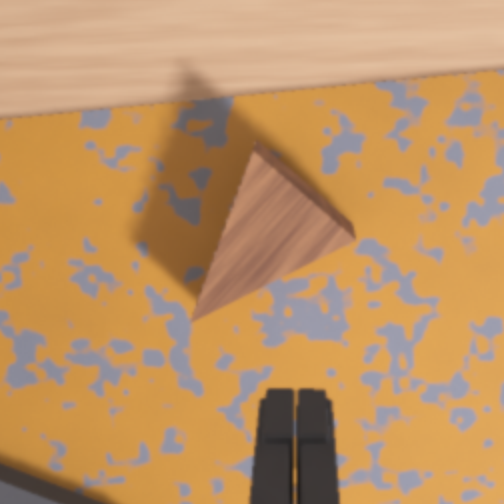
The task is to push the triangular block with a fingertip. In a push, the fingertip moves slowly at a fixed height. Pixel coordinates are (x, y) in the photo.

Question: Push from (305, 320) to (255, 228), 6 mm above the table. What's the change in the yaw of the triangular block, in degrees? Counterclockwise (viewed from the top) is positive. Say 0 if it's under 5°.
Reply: -29
